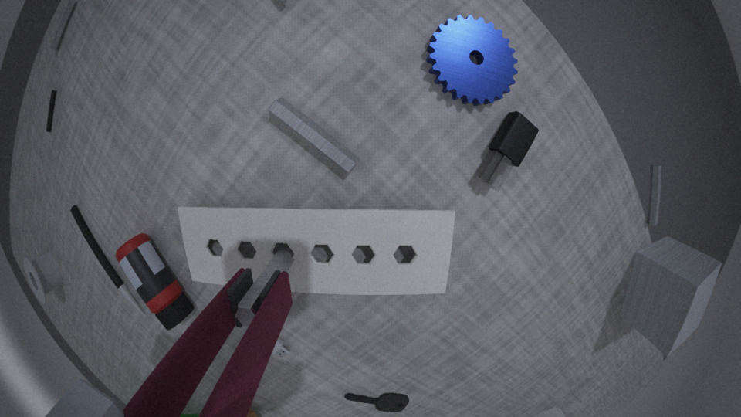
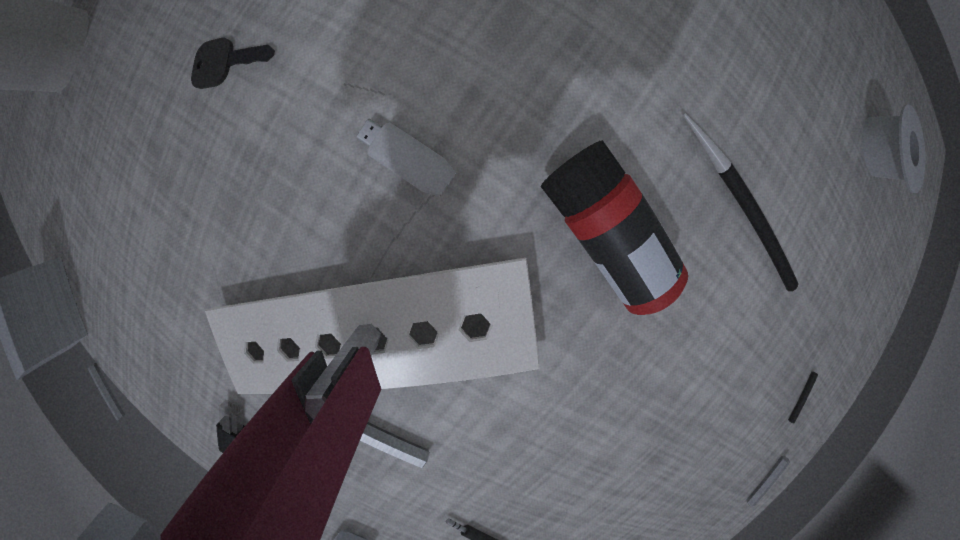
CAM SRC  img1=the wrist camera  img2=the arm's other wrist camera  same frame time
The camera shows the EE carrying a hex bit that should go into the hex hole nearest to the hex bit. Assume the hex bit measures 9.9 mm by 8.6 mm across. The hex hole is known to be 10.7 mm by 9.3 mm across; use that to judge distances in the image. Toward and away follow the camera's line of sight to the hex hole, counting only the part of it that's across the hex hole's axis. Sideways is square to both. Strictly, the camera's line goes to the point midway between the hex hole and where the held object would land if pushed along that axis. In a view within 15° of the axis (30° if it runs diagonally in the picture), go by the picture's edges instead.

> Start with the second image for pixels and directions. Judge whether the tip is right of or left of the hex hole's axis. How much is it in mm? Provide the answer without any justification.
2.6 mm left
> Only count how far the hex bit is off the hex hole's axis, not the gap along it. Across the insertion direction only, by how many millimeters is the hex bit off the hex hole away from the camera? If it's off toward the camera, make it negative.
-1.3 mm
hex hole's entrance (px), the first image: x=282, y=253
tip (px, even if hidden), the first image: x=284, y=258
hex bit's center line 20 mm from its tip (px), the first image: x=270, y=279
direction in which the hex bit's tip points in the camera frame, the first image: [-0.01, -0.24, 0.97]
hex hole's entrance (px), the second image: x=373, y=341
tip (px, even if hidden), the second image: x=368, y=334
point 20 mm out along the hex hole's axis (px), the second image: x=356, y=368
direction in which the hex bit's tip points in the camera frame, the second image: [-0.01, -0.24, 0.97]
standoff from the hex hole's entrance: 0.2 mm
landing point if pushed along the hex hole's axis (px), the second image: x=368, y=334
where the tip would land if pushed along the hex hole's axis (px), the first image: x=284, y=258
